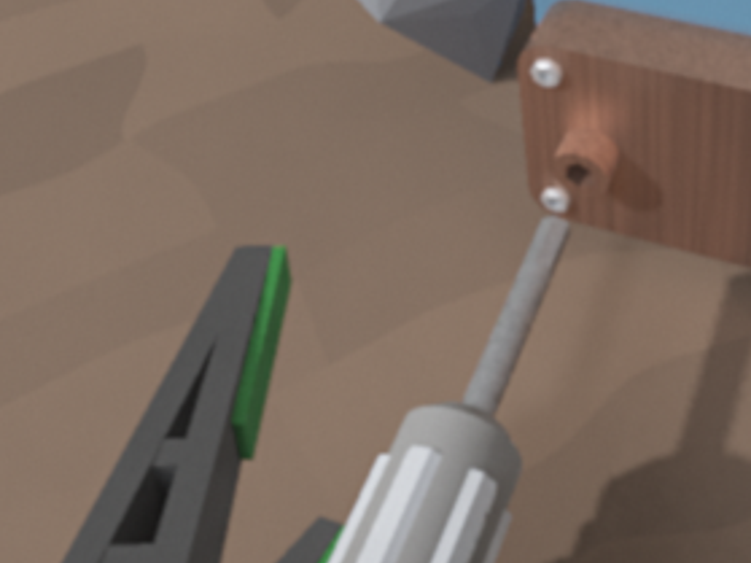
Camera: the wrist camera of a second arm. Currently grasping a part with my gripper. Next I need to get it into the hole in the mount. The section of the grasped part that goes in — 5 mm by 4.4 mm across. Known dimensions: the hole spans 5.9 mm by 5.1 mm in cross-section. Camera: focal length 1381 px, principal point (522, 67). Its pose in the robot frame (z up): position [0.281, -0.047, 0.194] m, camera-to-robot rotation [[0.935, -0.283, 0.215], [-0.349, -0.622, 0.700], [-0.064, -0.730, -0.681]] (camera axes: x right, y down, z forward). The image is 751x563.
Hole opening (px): (579, 175)
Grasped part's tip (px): (557, 224)
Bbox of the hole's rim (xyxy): [564, 163, 594, 187]
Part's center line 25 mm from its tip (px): (502, 351)
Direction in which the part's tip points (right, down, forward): [0.33, -0.66, 0.68]
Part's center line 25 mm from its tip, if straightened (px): (496, 349)
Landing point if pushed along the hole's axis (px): (584, 168)

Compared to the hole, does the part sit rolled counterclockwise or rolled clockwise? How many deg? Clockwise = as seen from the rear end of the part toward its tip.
Unclear from this view: probably between 23 deg clockwise and 10 deg counterclockwise. A closer look or another angle would help.

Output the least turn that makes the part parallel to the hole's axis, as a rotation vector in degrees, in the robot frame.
[0, 0, -2]

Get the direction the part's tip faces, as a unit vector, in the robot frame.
[0.64, 0.77, 0.00]

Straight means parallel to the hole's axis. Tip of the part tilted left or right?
Left

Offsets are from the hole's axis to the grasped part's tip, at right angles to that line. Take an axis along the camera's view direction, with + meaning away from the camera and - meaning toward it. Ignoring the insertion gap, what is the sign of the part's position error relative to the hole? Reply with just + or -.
-

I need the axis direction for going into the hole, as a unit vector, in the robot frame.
[0.67, 0.74, 0.00]

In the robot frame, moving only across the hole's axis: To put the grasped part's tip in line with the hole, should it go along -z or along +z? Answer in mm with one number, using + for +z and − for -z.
-2.1
